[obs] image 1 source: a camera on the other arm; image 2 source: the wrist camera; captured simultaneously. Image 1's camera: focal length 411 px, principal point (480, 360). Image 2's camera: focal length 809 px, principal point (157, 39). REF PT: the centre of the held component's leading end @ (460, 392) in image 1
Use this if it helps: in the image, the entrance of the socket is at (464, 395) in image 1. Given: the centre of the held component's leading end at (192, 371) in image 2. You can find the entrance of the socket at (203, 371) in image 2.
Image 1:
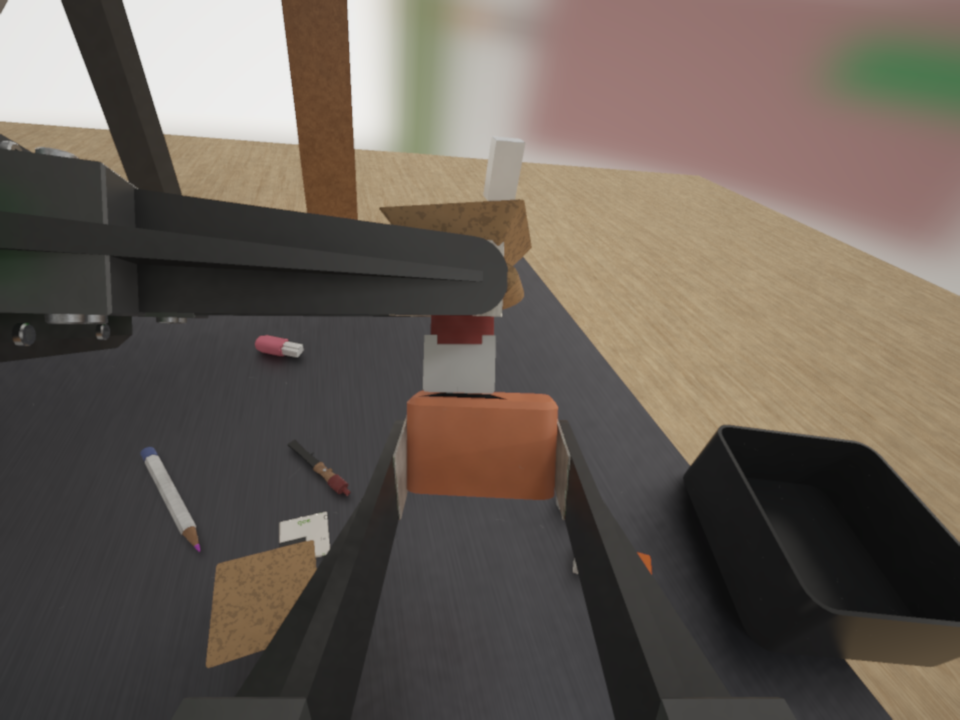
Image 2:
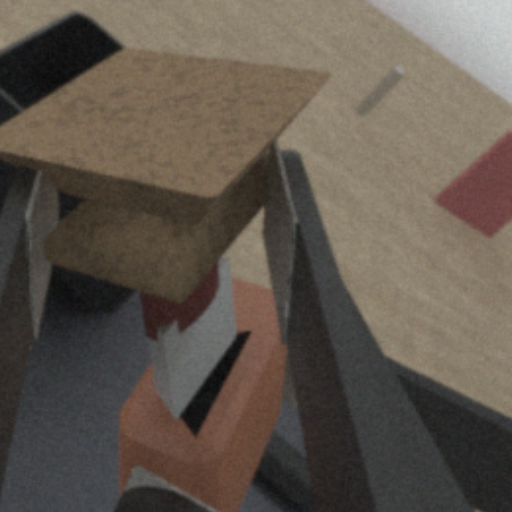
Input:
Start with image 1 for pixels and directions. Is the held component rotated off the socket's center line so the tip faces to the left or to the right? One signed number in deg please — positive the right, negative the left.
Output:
0

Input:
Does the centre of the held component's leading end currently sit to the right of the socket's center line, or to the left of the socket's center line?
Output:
Left

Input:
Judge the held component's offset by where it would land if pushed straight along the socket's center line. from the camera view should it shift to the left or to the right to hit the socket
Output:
to the right

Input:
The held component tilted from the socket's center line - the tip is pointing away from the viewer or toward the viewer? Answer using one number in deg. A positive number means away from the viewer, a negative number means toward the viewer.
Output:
-8

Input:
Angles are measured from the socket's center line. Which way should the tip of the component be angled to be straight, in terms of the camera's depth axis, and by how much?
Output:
Away from the camera, 8°

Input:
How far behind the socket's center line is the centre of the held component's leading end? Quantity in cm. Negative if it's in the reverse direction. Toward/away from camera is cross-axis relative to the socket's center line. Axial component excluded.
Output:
0.18

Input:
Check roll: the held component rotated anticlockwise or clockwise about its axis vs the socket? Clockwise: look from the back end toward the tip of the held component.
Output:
Clockwise
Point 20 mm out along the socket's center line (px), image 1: (465, 334)
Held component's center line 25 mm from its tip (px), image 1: (462, 317)
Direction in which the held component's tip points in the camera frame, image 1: [-0.02, 1.00, -0.05]
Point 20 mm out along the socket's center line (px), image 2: (207, 285)
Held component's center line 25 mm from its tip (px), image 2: (178, 258)
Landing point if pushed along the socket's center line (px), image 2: (191, 374)
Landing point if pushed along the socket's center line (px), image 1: (460, 394)

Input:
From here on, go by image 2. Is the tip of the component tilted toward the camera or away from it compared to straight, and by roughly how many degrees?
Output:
Toward the camera, 2°

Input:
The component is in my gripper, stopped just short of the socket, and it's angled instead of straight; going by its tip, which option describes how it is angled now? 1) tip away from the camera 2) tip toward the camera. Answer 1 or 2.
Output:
2

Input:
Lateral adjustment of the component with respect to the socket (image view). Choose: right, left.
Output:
Right

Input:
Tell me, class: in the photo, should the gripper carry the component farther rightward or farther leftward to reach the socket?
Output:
It should carry it farther rightward.
